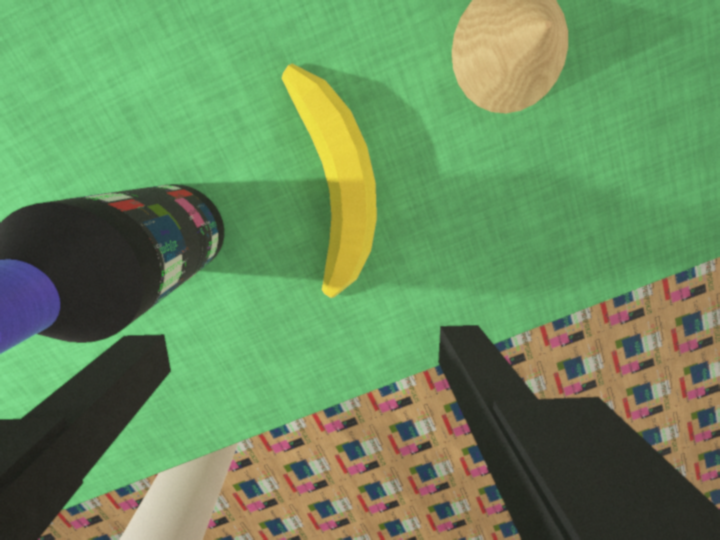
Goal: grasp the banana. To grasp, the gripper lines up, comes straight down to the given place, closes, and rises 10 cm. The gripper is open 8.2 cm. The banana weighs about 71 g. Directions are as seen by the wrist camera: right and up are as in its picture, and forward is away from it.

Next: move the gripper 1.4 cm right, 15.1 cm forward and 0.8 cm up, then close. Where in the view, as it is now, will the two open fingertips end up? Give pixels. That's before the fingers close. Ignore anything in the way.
[298, 294] and [412, 291]

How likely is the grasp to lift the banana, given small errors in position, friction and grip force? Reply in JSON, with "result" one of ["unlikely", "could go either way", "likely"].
{"result": "unlikely"}
